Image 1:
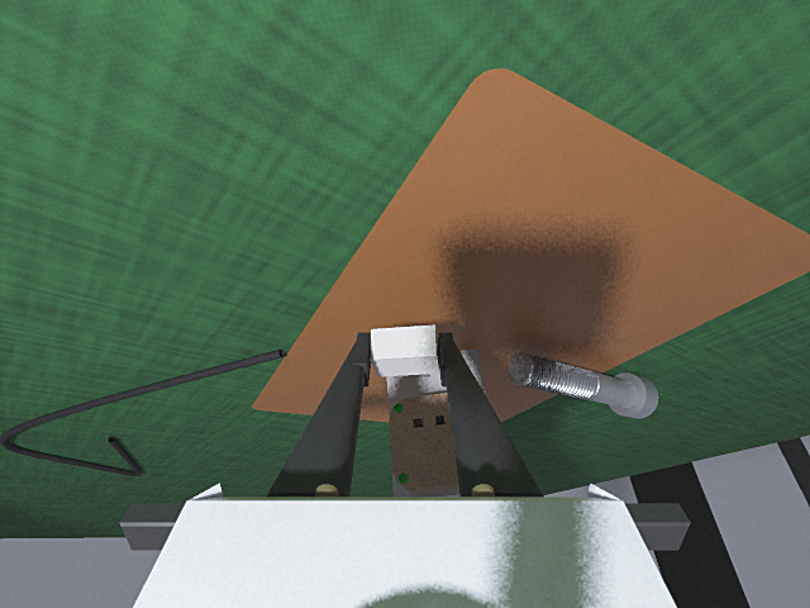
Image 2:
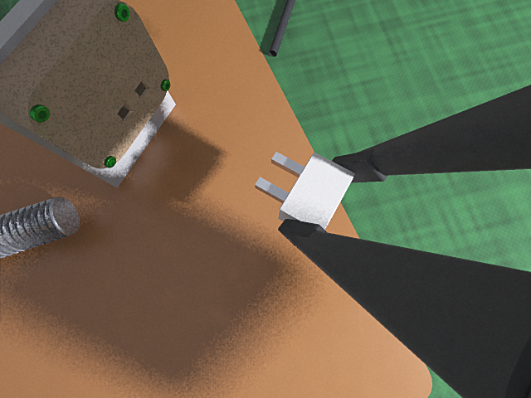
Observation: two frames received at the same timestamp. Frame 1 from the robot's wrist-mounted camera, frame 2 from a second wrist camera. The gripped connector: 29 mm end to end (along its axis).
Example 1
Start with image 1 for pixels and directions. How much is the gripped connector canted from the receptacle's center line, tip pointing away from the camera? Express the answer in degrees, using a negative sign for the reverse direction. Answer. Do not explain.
-1.1

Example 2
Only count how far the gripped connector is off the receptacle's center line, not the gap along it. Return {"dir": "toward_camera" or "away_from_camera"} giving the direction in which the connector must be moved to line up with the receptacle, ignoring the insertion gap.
{"dir": "toward_camera"}

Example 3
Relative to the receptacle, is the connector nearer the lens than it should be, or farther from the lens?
Farther

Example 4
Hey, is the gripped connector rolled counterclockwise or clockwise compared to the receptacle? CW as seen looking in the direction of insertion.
Clockwise
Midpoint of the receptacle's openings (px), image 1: (428, 421)
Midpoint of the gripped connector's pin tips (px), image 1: (412, 373)
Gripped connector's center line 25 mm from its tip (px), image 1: (404, 346)
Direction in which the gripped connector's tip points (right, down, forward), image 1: [0.13, 0.54, 0.83]
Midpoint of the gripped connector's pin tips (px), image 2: (265, 169)
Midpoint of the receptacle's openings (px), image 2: (133, 101)
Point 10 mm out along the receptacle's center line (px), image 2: (153, 111)
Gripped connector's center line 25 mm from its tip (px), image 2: (324, 202)
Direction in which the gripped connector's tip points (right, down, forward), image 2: [-0.86, -0.49, 0.15]
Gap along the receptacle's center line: 6.1 cm
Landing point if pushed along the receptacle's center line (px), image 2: (136, 104)
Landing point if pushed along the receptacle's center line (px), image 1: (428, 417)

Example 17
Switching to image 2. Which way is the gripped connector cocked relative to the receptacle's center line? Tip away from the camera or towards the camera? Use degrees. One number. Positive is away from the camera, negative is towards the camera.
-1.0
